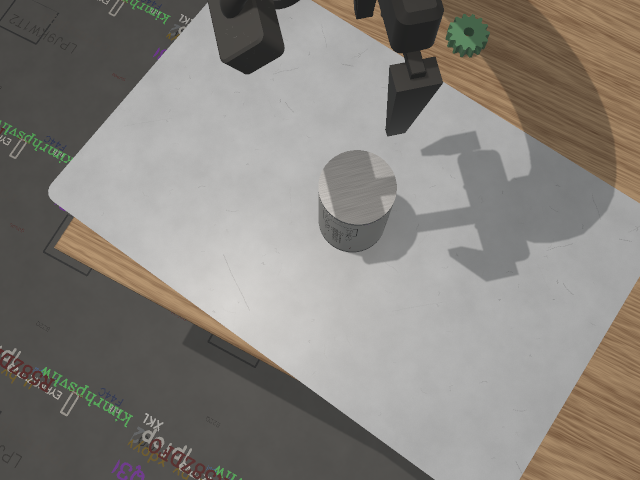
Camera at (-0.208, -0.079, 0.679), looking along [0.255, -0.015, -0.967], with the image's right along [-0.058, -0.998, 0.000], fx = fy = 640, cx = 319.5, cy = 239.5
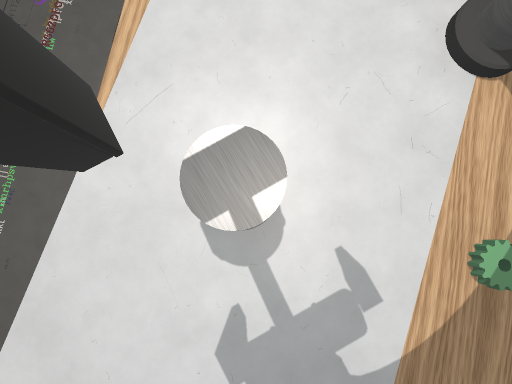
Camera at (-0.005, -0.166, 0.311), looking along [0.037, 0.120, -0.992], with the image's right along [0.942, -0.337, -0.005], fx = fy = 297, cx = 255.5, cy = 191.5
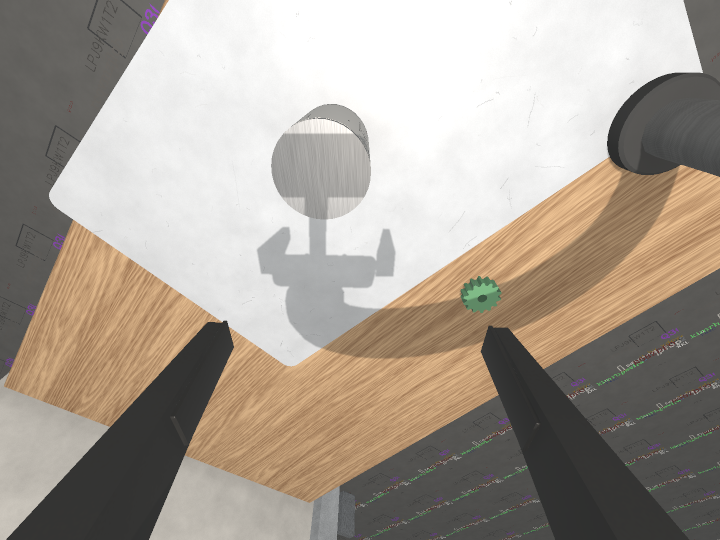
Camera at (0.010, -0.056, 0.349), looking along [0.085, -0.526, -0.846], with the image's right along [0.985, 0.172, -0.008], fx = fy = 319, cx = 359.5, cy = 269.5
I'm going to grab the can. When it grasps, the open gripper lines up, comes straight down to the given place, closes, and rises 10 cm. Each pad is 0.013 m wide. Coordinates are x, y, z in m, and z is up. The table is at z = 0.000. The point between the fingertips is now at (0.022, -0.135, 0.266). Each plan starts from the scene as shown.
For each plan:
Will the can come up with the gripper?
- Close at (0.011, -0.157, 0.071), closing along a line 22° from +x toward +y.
No
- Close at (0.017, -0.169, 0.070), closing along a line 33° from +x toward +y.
No
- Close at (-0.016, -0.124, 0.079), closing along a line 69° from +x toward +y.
Yes
